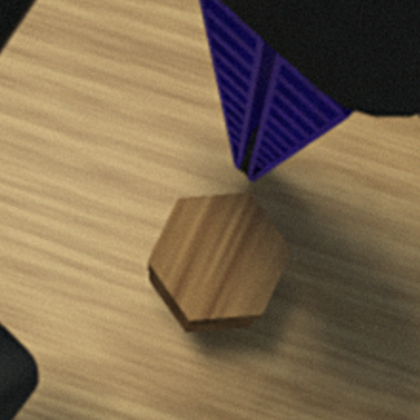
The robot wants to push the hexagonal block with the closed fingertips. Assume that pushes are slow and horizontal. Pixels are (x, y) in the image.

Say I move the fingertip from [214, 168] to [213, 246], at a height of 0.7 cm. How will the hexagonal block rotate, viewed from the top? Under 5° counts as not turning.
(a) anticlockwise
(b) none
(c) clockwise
b

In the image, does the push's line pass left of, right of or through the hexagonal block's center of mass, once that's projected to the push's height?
Through it

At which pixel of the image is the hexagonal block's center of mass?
[215, 266]

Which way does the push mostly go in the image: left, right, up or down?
down
